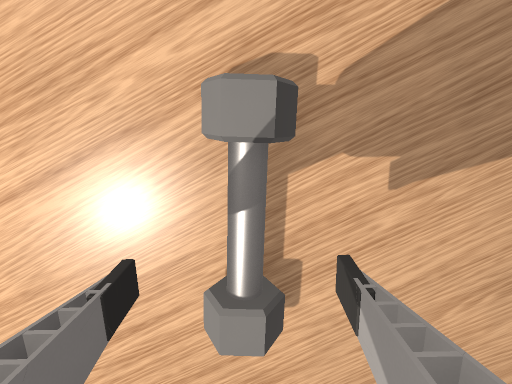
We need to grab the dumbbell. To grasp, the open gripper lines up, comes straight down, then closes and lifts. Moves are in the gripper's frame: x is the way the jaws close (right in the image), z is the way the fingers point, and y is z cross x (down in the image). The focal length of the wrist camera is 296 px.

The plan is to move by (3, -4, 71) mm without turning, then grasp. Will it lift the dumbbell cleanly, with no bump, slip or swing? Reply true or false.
true

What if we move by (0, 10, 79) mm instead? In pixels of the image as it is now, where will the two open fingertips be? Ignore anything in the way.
(182, 232) and (305, 229)

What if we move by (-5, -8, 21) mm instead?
(141, 241) and (315, 238)

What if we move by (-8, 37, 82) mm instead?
(176, 264) and (294, 262)

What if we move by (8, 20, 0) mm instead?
(160, 317) and (351, 313)
